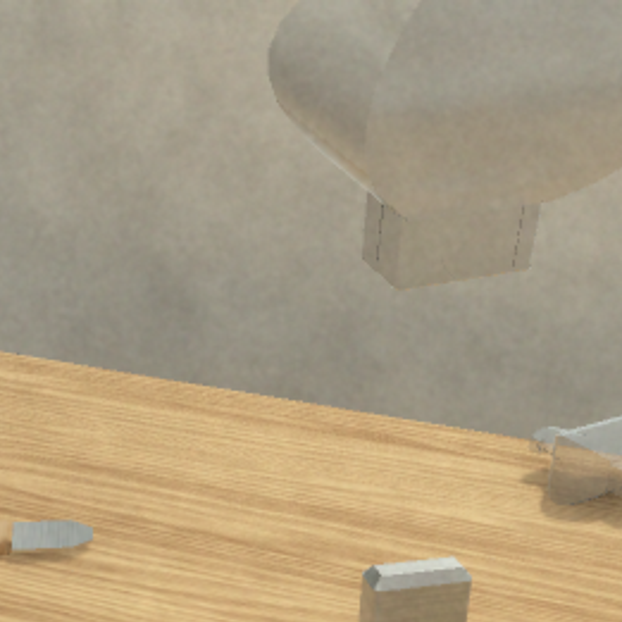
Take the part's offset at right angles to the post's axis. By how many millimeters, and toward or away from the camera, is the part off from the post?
3.0 mm toward the camera.
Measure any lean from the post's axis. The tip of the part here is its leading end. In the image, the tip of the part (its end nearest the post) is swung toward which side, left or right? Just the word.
left
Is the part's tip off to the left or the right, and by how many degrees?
The left, 1.8°
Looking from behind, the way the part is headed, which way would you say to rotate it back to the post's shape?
Clockwise.
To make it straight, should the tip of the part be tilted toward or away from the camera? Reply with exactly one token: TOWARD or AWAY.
TOWARD
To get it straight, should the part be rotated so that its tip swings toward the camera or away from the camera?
Toward the camera
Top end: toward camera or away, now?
toward
